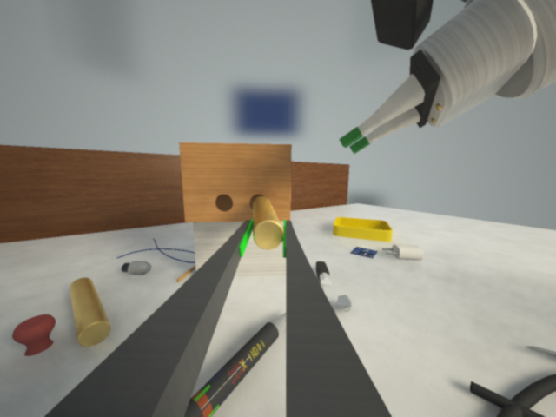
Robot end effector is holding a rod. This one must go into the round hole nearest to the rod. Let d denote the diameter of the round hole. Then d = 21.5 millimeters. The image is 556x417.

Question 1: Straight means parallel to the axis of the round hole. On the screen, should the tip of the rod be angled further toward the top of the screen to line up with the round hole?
No

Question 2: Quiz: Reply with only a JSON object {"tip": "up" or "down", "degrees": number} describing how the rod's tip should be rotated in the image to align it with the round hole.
{"tip": "down", "degrees": 2.3}

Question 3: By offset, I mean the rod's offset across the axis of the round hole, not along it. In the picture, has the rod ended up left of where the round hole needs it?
No

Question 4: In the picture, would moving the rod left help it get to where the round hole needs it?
Yes

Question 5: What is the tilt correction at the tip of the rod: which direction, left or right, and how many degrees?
Right, 2.8°

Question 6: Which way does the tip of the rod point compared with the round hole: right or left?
Left
